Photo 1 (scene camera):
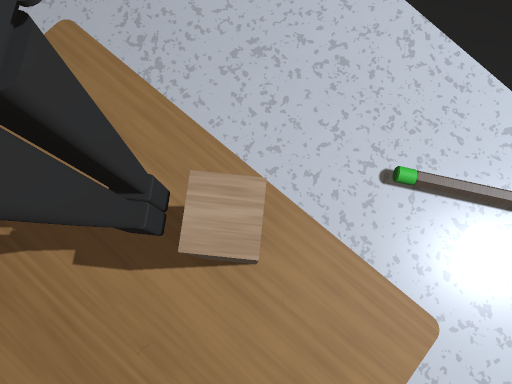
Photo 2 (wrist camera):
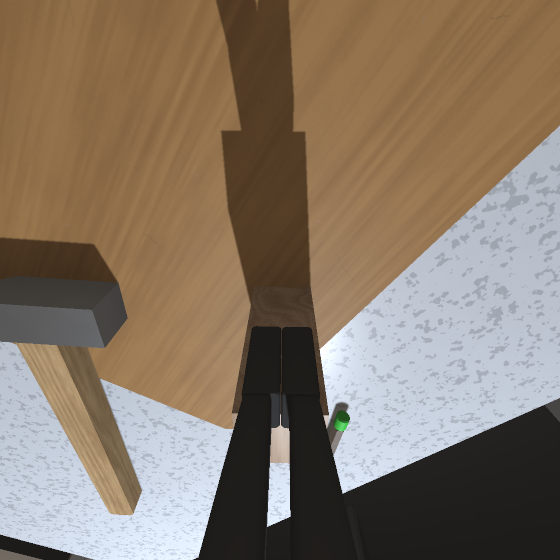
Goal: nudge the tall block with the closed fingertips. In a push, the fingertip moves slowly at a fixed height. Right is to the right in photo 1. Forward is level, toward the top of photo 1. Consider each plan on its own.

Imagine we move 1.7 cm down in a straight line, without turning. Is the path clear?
Yes.

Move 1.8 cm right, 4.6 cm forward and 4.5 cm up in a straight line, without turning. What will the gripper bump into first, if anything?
Nothing

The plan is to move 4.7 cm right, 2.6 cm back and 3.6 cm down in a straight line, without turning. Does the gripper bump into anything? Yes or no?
Yes

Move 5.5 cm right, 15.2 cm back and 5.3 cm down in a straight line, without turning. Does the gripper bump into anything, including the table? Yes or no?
Yes

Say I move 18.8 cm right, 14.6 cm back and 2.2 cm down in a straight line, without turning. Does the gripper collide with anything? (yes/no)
yes
